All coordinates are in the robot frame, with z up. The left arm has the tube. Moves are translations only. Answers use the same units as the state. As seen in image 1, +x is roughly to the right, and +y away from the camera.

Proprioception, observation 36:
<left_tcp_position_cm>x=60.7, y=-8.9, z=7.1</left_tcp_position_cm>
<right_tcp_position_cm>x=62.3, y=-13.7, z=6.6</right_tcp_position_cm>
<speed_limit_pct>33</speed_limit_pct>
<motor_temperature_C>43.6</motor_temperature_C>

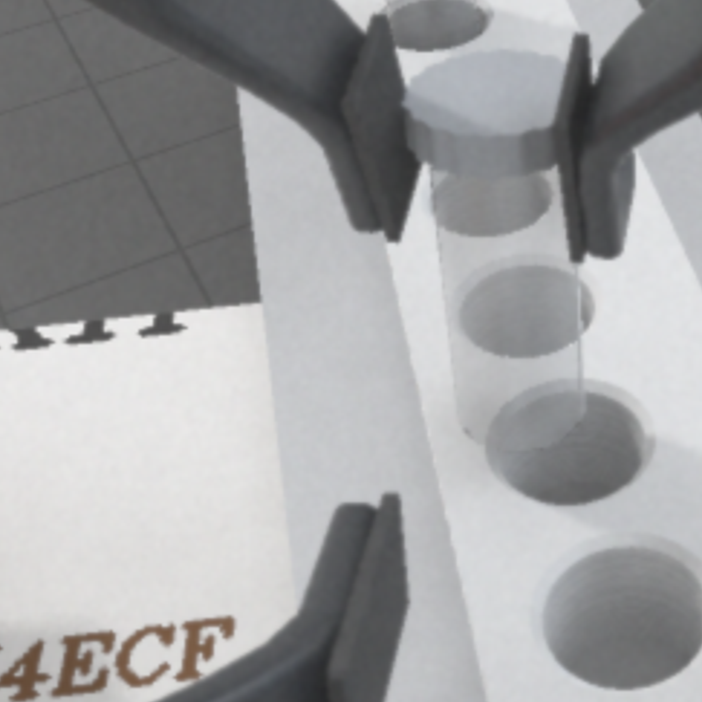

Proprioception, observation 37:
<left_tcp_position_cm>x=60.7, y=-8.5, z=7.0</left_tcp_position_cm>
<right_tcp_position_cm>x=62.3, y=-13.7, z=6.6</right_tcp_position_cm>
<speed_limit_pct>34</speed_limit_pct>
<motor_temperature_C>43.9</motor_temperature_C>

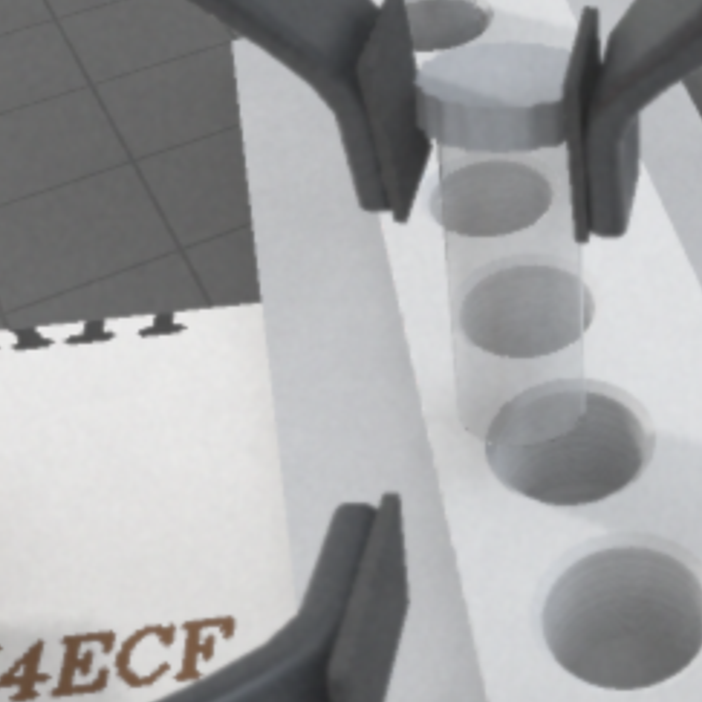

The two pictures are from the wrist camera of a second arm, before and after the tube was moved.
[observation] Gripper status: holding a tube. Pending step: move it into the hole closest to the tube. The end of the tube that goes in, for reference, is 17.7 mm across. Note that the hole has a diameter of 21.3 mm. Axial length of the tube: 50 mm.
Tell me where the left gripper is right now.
x=60.7, y=-8.5, z=7.0

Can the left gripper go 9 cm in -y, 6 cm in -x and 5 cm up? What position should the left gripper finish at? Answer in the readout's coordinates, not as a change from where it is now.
x=54.7, y=-17.5, z=12.0

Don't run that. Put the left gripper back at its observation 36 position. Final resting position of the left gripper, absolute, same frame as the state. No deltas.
x=60.7, y=-8.9, z=7.1
